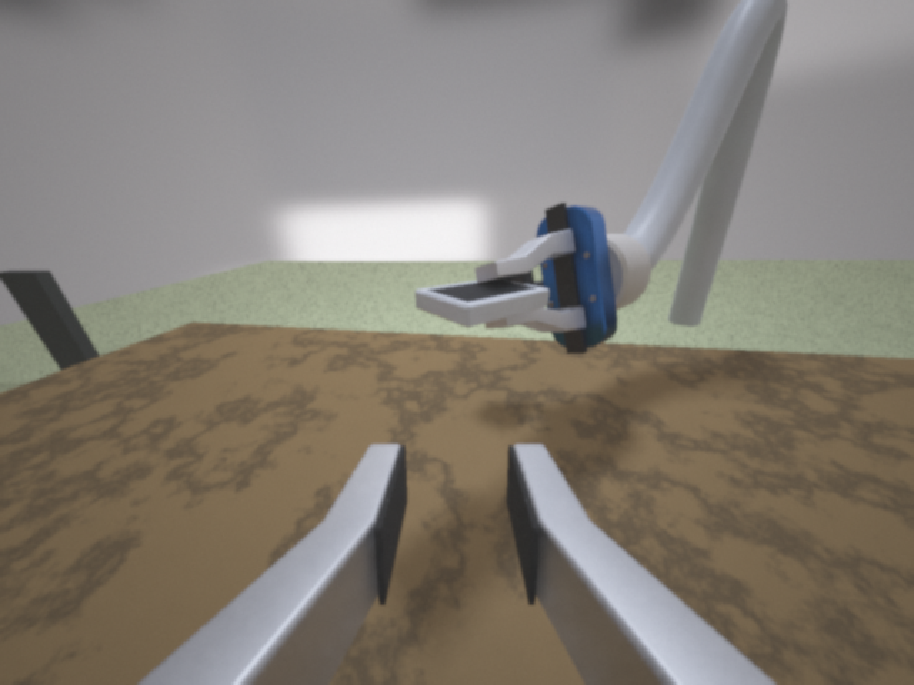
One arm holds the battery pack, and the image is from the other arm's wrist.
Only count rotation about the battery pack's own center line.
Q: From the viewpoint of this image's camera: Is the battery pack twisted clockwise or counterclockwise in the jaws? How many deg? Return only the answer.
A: clockwise, 19 degrees

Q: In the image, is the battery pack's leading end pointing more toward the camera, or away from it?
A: toward
